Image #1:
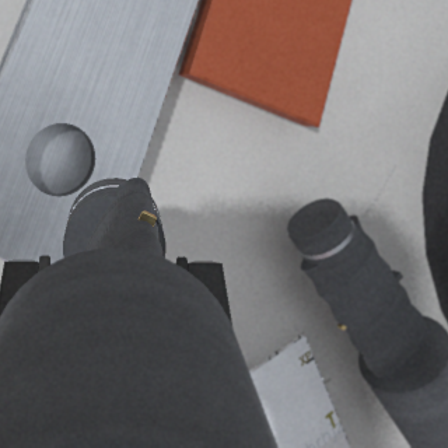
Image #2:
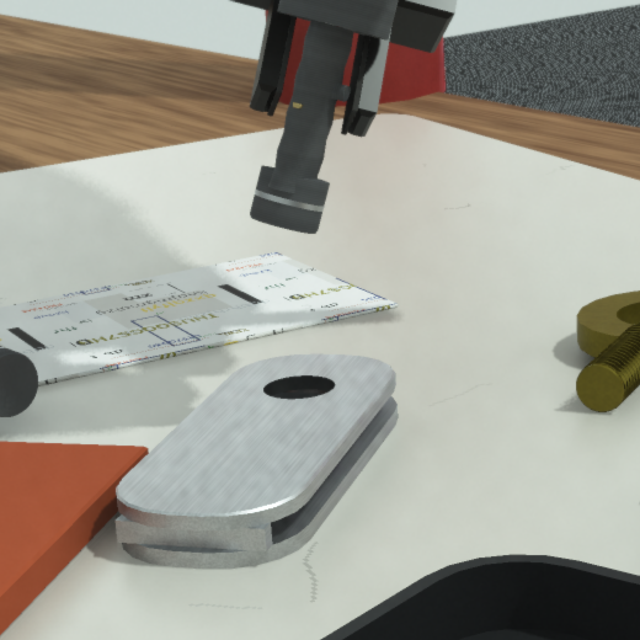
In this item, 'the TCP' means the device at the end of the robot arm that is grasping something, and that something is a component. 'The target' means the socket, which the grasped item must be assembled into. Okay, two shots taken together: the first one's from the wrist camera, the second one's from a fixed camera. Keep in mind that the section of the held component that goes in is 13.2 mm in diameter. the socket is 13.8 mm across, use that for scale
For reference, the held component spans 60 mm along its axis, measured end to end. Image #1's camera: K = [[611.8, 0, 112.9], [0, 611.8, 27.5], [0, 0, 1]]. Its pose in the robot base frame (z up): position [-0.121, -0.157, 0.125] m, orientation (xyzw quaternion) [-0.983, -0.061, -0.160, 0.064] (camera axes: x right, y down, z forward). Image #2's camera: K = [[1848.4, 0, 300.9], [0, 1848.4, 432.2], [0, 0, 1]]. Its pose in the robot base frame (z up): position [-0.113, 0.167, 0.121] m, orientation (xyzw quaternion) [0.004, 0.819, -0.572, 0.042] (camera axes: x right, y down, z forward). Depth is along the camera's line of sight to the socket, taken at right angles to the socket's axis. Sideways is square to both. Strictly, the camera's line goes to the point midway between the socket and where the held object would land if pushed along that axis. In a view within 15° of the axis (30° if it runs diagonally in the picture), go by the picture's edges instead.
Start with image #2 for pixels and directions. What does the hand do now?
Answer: Tilt the component's rear end 19° left and 8° towards the camera, pivoting on its leading end. Move the component 1 mm right and 6 mm towards the camera. Then guide it straight in.
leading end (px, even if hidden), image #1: (114, 222)
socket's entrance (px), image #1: (61, 159)
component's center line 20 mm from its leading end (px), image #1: (114, 282)
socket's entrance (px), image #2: (299, 387)
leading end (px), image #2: (283, 225)
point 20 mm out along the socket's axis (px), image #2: (291, 285)
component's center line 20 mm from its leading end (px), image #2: (309, 120)
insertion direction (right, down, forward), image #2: [0.07, 0.94, 0.34]
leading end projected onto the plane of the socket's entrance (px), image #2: (295, 377)
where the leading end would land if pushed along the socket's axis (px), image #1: (63, 192)
